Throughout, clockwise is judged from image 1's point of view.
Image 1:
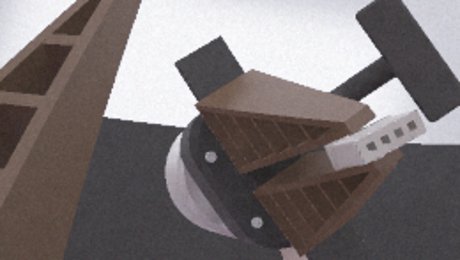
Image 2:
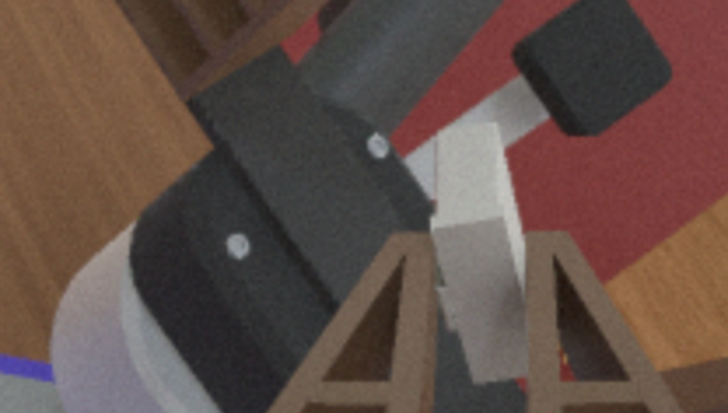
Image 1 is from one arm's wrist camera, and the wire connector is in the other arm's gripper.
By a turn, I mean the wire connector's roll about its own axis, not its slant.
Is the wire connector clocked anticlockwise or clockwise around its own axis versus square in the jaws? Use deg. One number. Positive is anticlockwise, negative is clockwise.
-10
